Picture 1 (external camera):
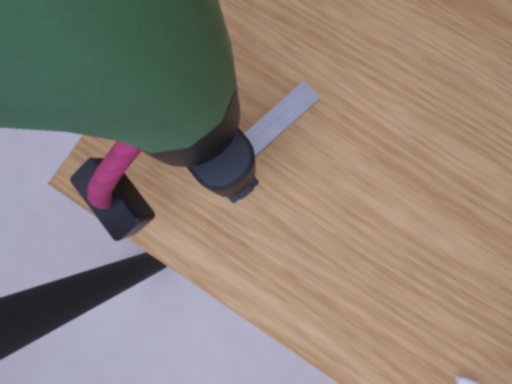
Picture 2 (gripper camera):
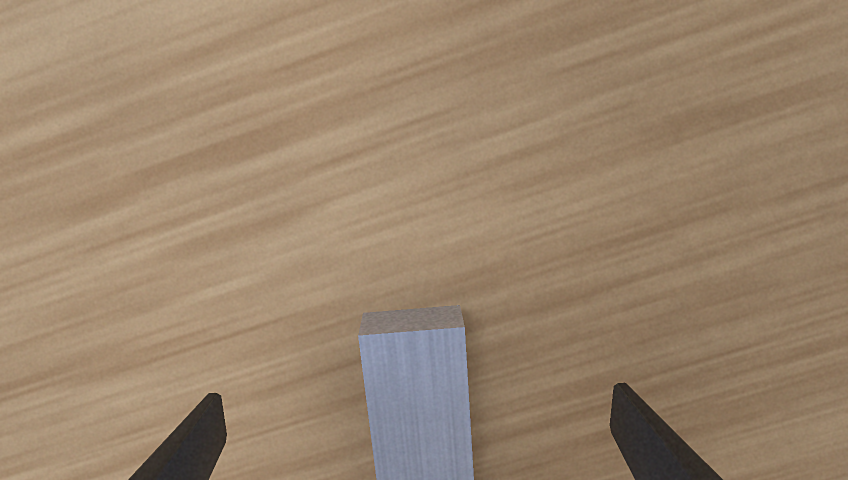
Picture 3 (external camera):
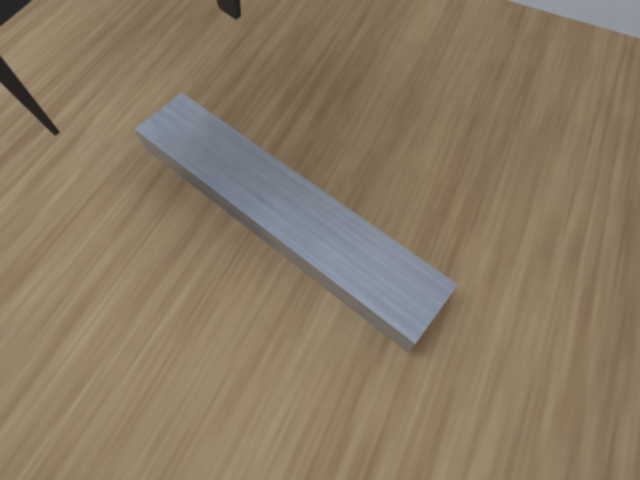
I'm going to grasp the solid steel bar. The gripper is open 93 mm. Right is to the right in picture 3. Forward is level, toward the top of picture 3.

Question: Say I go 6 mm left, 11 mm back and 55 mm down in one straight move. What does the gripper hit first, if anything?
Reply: The table
